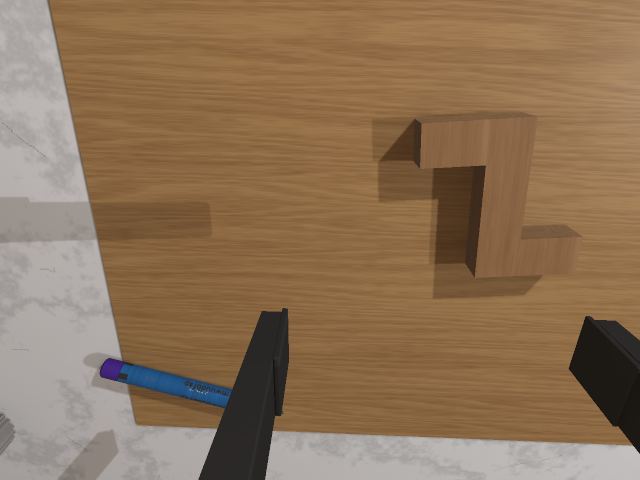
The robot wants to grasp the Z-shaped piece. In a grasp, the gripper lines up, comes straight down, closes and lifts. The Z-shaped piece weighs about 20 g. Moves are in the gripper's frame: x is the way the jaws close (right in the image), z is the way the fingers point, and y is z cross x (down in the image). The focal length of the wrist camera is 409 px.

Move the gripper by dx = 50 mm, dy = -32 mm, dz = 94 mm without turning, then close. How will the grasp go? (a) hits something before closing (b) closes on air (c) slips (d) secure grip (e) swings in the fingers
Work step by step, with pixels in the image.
Open fingertips: [423, 144] and [593, 147]
Their height above the table: 2 mm
Way in: a finger hits the Z-shaped piece at [427, 168].
Answer: a
